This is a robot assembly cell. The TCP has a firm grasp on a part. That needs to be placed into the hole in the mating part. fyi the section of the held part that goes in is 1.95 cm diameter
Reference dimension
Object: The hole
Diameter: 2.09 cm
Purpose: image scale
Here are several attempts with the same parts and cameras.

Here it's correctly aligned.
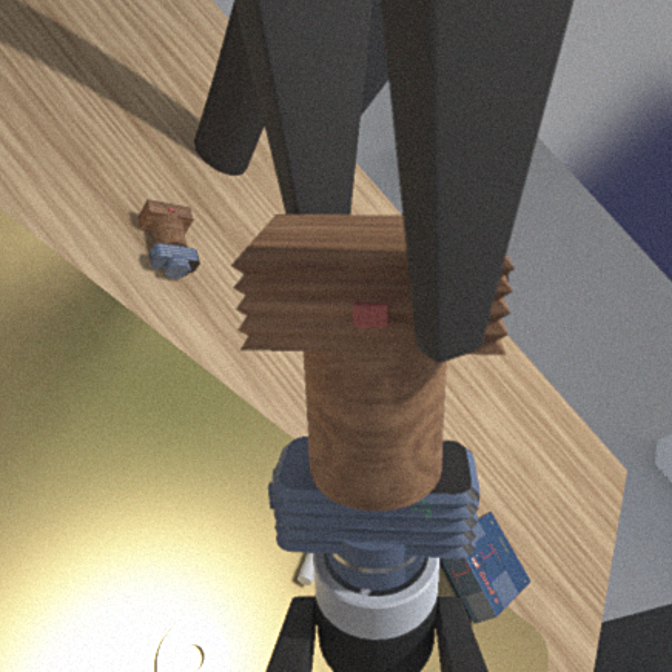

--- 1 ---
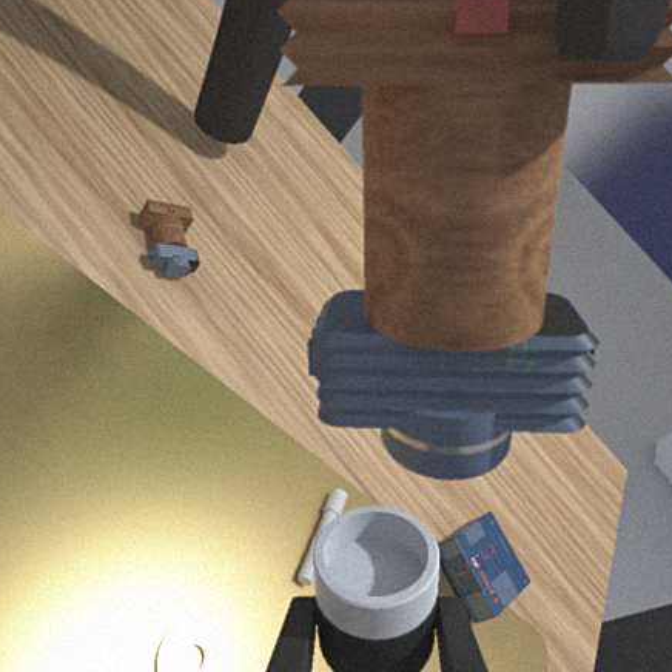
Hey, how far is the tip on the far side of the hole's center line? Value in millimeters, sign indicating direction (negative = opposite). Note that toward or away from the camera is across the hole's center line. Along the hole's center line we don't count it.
-12

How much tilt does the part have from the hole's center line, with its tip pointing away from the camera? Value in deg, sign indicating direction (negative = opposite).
0

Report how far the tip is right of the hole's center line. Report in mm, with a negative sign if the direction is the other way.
+11

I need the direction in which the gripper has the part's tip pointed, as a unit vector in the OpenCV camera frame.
[0.01, 0.92, 0.39]

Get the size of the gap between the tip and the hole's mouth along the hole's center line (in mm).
36 mm

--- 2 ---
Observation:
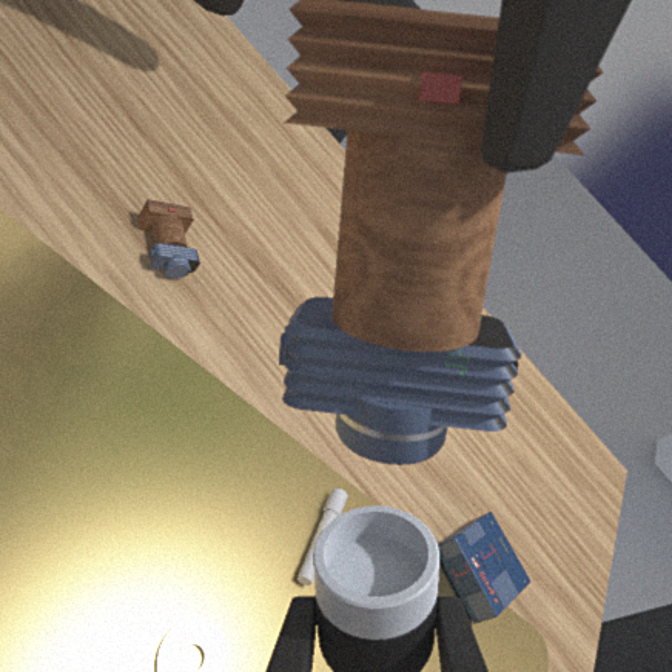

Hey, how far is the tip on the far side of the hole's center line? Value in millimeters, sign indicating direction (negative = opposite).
-1

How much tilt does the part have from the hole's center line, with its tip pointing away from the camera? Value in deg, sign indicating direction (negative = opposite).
-4

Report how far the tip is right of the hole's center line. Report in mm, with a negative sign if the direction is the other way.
+3

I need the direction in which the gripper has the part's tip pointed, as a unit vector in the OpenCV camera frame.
[-0.10, 0.94, 0.33]

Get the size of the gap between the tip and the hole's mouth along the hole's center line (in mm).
29 mm

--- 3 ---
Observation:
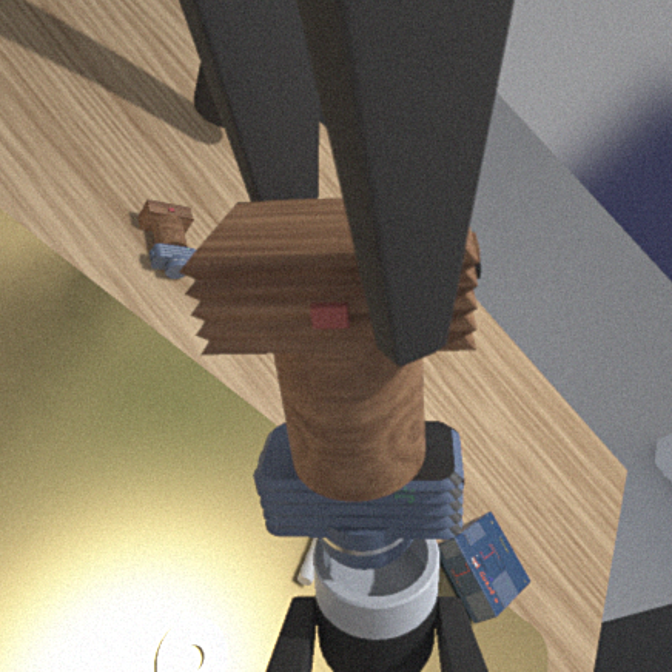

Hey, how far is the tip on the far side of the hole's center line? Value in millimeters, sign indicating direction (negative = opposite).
+2

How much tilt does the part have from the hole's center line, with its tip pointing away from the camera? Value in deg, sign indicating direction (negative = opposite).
+6

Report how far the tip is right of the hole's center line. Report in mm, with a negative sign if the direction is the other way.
-2

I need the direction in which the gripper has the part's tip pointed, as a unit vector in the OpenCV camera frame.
[0.07, 0.87, 0.48]

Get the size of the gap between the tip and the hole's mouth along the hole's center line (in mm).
3 mm

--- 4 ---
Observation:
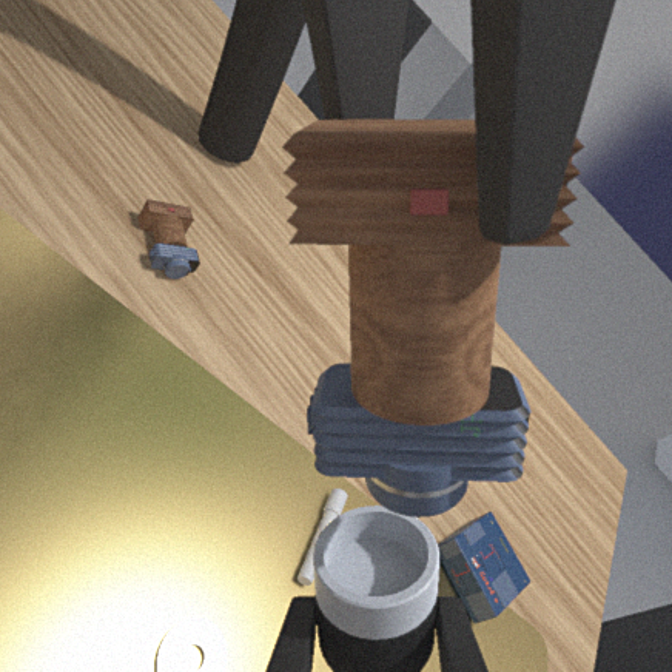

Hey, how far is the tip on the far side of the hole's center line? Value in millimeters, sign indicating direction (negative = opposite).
+2

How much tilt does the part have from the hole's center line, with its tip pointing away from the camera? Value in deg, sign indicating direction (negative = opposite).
0

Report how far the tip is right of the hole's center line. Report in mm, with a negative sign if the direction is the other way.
+8

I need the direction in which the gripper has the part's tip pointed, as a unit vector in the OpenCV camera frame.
[0.01, 0.92, 0.39]

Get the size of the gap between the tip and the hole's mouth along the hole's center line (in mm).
15 mm

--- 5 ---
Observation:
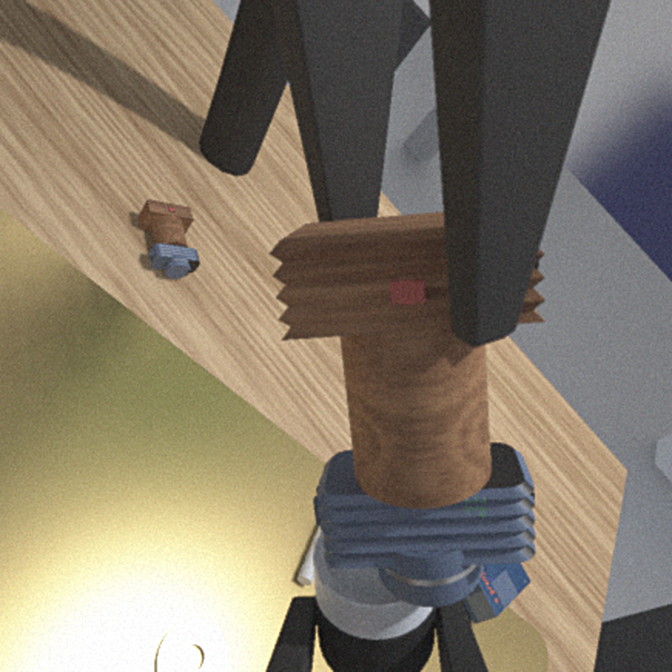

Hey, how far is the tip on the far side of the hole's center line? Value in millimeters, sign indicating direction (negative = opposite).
-5

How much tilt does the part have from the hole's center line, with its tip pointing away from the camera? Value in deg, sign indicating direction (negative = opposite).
-8

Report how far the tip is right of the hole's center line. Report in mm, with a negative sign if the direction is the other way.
+10

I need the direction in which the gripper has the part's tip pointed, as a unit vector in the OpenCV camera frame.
[0.09, 0.97, 0.25]

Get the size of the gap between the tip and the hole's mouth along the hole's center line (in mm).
2 mm

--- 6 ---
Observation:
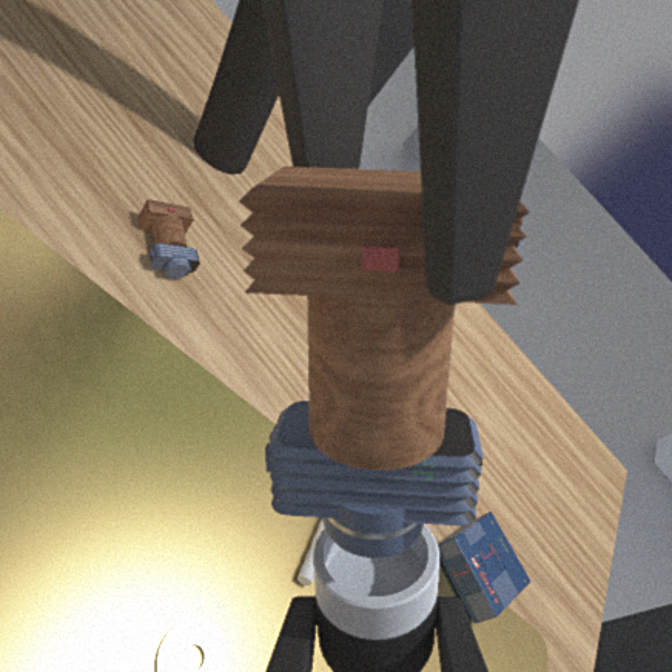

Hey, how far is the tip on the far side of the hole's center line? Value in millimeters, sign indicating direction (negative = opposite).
0

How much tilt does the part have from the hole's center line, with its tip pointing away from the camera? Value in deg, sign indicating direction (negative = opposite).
-1

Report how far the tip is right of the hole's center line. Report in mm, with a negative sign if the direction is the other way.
-1

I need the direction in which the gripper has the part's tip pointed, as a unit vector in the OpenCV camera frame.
[-0.03, 0.93, 0.37]

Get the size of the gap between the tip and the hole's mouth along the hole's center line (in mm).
8 mm

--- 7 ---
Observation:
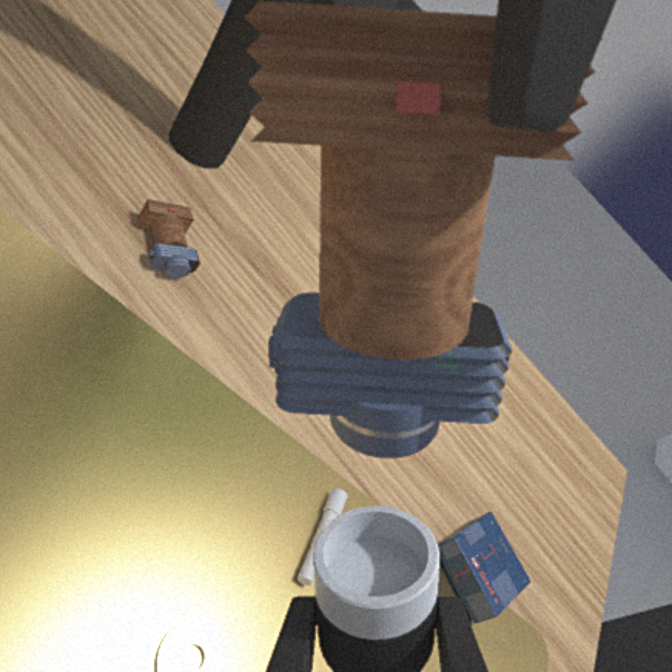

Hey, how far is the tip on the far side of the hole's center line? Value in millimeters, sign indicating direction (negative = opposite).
+1

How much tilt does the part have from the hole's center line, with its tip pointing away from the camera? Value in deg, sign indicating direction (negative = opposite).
+5

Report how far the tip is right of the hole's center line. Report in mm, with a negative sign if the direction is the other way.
+2

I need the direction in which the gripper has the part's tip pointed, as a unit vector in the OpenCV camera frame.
[-0.05, 0.88, 0.46]

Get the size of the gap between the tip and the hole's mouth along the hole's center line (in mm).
30 mm
